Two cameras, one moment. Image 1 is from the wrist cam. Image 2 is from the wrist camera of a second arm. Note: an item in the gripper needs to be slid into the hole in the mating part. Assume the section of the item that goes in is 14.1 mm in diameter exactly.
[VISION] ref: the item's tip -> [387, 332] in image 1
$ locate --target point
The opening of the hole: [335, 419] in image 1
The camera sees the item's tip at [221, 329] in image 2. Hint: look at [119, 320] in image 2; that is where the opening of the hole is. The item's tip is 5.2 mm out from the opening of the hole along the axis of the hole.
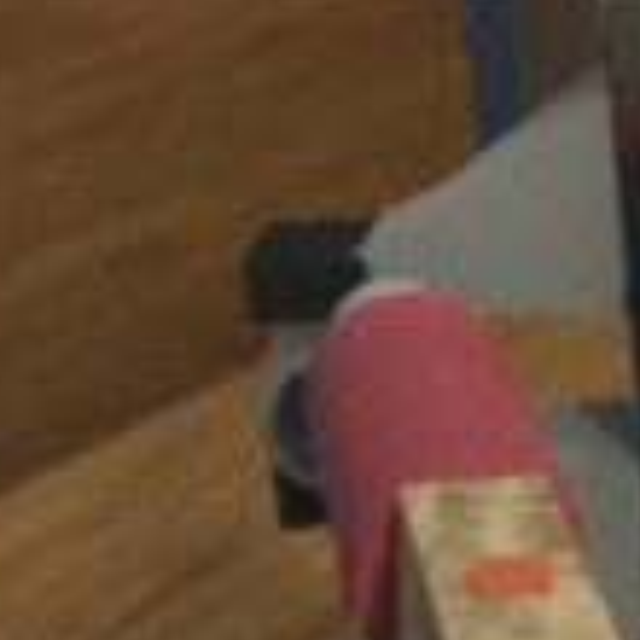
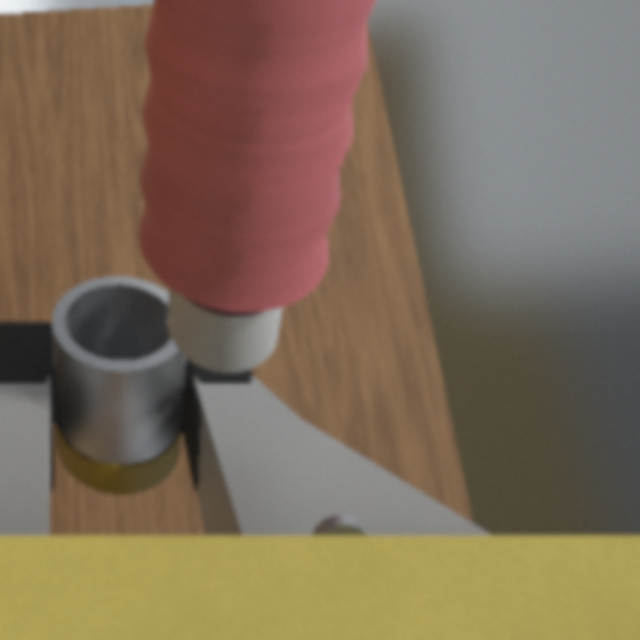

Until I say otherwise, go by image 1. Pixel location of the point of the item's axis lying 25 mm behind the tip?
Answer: [418, 424]

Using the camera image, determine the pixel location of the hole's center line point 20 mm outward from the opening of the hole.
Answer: [329, 497]

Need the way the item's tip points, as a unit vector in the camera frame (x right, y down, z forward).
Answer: [-0.17, -0.23, 0.96]

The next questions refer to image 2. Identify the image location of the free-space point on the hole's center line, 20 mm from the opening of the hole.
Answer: [121, 201]

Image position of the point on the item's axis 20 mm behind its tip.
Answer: [234, 214]

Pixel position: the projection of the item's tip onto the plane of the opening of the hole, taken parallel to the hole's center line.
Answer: [219, 359]

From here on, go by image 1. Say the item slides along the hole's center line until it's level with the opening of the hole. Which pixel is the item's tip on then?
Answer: [387, 316]

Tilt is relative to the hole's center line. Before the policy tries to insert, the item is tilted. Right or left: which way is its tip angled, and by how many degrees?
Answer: Left, 8 degrees

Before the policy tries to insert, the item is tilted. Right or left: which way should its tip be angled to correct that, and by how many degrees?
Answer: Right, 8 degrees

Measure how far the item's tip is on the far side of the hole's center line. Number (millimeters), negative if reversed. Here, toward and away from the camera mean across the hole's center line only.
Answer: -13.7

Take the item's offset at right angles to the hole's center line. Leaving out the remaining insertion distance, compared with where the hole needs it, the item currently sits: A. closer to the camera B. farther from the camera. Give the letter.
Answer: A

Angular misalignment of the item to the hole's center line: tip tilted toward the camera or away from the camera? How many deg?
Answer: 1° away

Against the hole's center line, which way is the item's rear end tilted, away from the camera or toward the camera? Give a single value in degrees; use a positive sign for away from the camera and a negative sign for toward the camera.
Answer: -1
